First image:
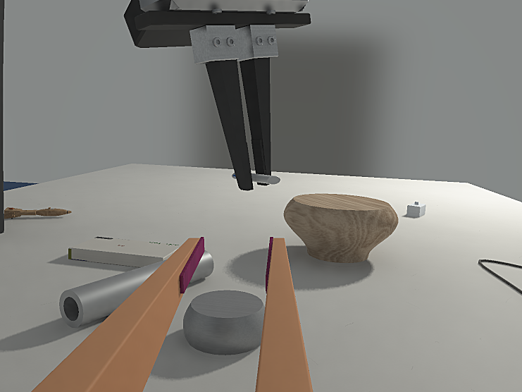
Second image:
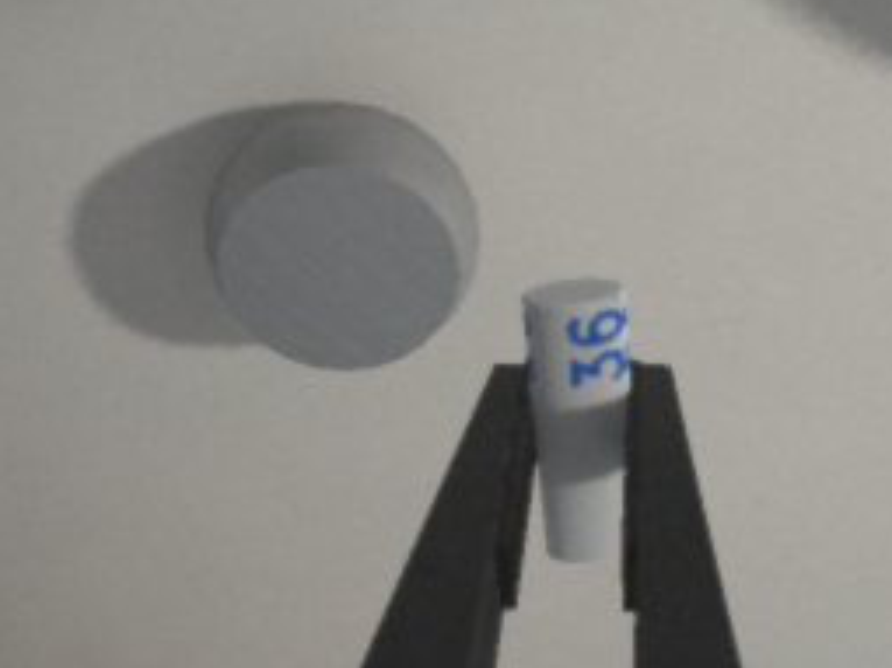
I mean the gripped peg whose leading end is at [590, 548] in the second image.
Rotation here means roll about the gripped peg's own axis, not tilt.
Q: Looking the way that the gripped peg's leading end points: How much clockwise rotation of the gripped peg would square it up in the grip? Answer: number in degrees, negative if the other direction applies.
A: 10
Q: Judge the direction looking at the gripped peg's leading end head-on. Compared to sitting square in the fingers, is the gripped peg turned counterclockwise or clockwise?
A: clockwise
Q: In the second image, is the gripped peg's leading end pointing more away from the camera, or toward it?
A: away
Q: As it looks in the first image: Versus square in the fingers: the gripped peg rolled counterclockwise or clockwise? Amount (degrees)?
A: 10 degrees clockwise
